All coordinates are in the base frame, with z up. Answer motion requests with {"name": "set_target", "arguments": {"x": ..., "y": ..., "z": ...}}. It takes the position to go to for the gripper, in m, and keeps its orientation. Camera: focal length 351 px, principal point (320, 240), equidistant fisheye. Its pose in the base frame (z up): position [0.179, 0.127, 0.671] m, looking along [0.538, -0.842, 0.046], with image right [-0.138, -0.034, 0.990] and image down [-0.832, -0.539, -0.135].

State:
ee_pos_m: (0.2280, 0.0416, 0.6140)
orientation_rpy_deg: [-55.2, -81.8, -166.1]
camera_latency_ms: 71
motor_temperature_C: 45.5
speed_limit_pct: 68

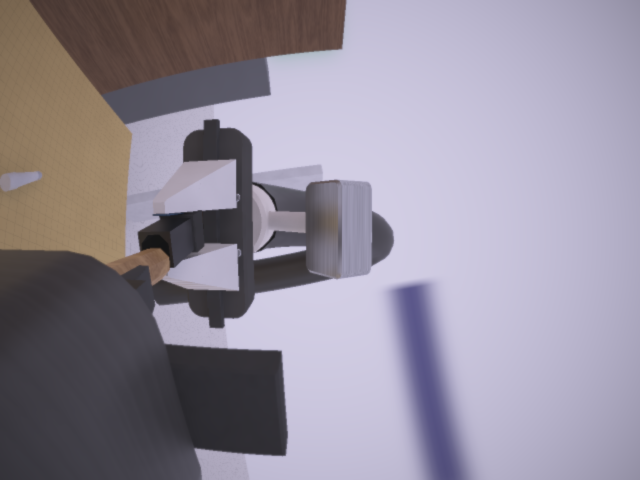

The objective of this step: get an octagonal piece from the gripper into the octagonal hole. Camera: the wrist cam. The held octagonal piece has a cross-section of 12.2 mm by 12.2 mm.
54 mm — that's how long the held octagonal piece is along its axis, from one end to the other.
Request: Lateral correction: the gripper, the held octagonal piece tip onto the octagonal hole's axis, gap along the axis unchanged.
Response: {"name": "set_target", "arguments": {"x": 0.2315, "y": 0.0456, "z": 0.6145}}
